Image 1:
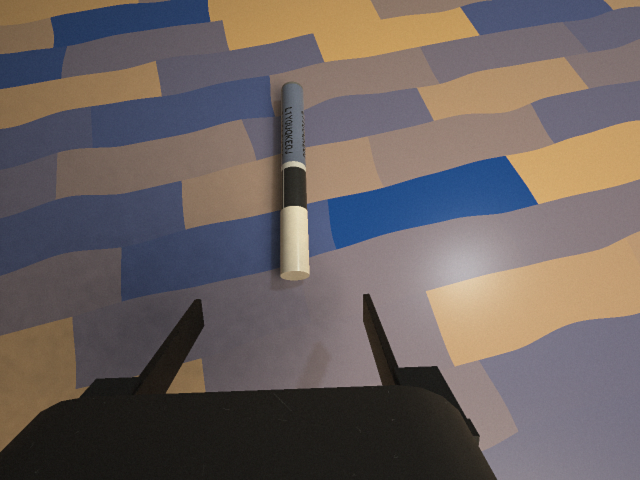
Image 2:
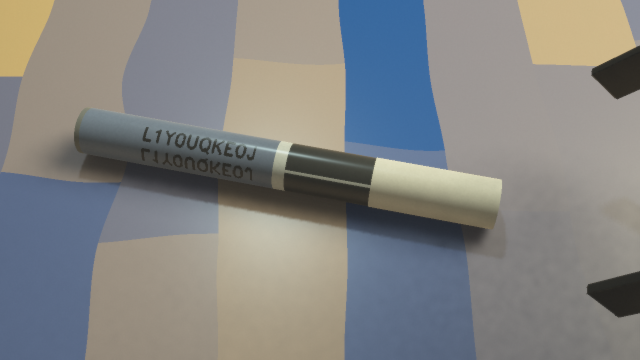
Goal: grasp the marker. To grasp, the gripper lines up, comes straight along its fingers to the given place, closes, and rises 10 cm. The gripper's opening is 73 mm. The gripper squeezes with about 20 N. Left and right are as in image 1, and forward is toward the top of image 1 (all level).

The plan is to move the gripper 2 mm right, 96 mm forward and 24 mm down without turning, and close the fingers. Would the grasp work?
Yes
